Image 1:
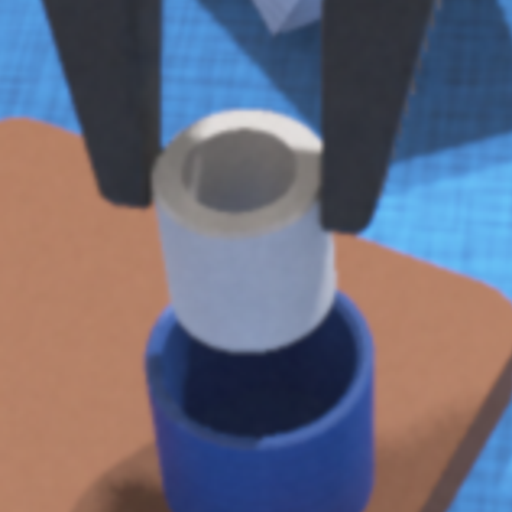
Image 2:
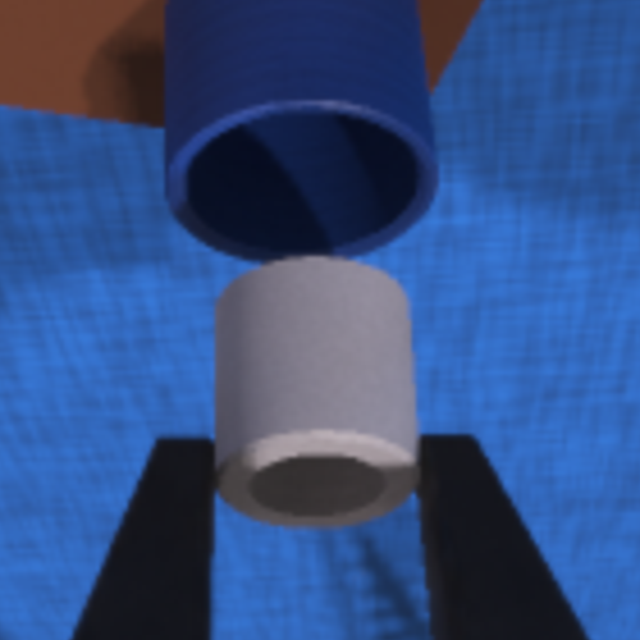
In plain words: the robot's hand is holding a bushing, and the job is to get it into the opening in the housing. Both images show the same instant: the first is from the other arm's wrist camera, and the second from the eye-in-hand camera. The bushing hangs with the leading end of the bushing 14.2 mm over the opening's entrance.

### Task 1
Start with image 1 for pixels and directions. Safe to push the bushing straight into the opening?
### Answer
Yes. It's lined up and straight, so push it straight in.
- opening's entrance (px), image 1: [258, 353]
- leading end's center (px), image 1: [252, 286]
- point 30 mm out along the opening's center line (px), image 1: [244, 185]
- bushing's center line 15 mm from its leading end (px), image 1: [242, 197]
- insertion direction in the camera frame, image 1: [0.09, 0.58, 0.81]
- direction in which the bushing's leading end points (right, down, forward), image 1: [0.11, 0.60, 0.80]
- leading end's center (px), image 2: [311, 312]
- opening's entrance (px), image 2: [302, 191]
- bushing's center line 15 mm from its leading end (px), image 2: [316, 445]
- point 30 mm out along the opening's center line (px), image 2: [317, 447]
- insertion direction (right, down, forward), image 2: [-0.02, -0.81, 0.58]
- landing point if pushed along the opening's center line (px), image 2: [305, 198]
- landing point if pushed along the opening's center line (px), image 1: [258, 361]
